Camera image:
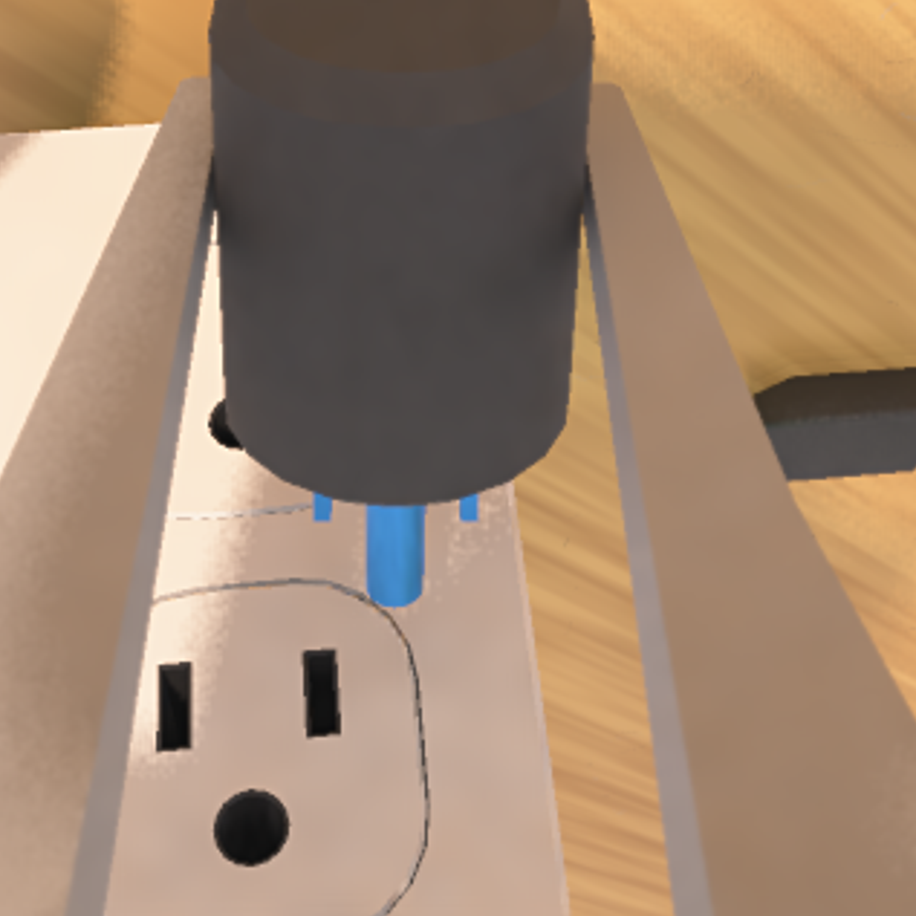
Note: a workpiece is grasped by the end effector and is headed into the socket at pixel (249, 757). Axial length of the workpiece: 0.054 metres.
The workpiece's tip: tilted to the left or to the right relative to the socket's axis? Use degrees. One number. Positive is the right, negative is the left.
-3.5
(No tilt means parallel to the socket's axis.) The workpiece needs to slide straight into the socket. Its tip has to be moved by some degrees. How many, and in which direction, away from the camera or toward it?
18.9 degrees, away from the camera.
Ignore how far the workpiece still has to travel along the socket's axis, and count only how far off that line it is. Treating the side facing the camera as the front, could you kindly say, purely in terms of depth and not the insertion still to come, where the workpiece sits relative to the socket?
Behind it
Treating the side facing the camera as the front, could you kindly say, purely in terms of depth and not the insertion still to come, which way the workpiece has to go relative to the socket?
Toward the front
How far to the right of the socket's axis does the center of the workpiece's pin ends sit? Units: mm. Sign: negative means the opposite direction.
14.1
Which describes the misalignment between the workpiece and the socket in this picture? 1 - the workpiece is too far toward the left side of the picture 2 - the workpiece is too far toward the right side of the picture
2
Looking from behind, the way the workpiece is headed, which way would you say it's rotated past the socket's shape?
Clockwise.
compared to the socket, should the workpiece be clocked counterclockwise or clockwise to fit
counterclockwise
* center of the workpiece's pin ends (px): (395, 540)
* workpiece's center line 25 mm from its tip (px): (398, 304)
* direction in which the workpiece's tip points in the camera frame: [-0.03, 0.88, 0.48]
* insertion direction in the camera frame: [-0.02, 0.67, 0.74]
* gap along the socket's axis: 11.0 mm
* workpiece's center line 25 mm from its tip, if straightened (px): (390, 383)
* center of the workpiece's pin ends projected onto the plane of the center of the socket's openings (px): (397, 598)
